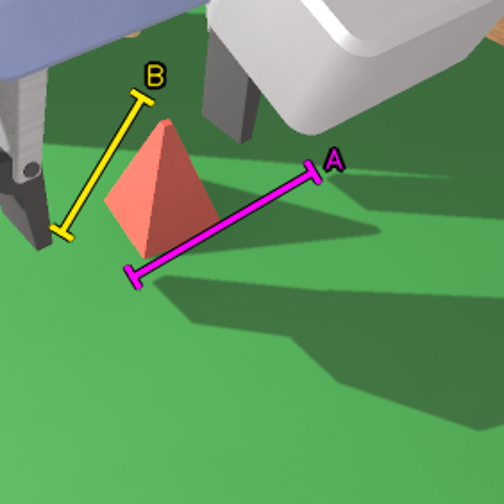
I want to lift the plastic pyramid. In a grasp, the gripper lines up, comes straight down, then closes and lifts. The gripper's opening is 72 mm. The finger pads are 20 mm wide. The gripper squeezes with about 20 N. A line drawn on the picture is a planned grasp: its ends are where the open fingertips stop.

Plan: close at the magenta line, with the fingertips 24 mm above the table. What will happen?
The fingers miss it, and close on air.
